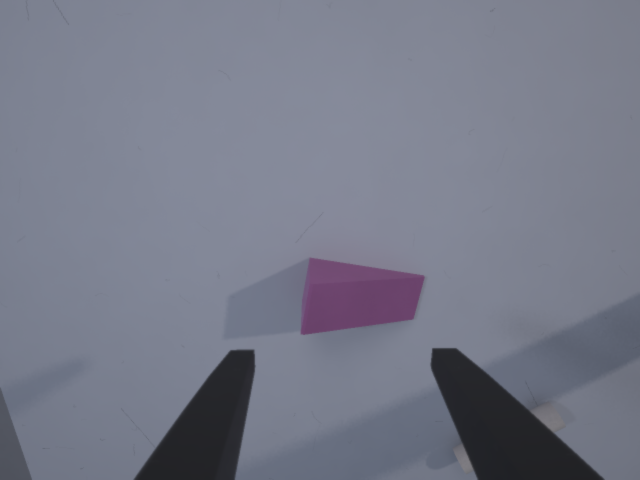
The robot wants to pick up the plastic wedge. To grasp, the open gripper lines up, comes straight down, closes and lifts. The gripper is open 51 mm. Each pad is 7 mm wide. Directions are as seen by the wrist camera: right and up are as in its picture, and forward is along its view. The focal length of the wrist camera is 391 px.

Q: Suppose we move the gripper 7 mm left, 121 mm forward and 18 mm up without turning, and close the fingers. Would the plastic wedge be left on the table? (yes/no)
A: yes

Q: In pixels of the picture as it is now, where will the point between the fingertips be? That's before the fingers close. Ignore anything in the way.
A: [318, 267]

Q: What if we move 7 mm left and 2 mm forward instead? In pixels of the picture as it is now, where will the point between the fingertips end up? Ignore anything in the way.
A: [318, 355]

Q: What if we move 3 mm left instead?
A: [333, 357]

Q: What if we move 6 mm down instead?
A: [343, 378]

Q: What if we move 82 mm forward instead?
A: [333, 308]

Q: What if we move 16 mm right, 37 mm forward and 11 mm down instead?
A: [380, 357]

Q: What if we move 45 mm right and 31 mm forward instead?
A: [461, 332]

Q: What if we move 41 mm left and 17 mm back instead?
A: [182, 377]

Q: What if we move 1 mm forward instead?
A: [343, 356]
